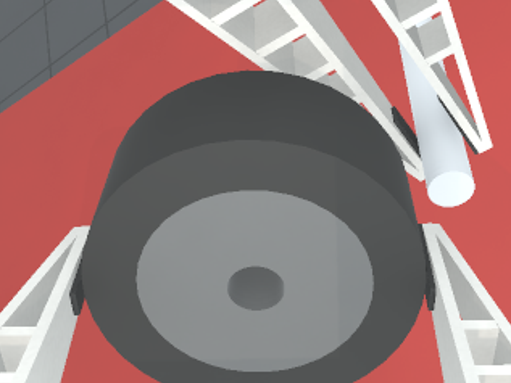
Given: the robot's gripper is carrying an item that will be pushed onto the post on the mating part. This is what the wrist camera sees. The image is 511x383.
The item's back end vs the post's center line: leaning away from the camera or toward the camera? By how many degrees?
toward, 8 deg

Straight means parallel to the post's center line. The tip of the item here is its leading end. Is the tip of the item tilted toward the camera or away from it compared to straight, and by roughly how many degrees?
Away from the camera, 8°

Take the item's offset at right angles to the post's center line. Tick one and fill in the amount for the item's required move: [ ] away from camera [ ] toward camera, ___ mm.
Away from camera, 4 mm

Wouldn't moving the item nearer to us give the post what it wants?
No

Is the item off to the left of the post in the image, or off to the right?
It's off to the left.

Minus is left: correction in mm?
32 mm

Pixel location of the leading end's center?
[260, 205]

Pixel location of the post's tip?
[451, 189]

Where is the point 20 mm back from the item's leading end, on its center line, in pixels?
[256, 283]

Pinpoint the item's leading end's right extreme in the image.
[408, 189]

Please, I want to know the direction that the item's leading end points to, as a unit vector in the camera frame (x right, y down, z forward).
[-0.04, -0.58, 0.81]

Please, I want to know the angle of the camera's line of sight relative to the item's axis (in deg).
34 deg

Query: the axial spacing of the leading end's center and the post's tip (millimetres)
4 mm

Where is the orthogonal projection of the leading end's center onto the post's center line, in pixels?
[454, 204]

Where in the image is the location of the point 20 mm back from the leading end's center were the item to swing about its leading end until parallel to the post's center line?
[257, 297]

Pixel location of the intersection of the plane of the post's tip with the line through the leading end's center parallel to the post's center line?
[261, 190]

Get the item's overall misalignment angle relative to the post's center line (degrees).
8 deg
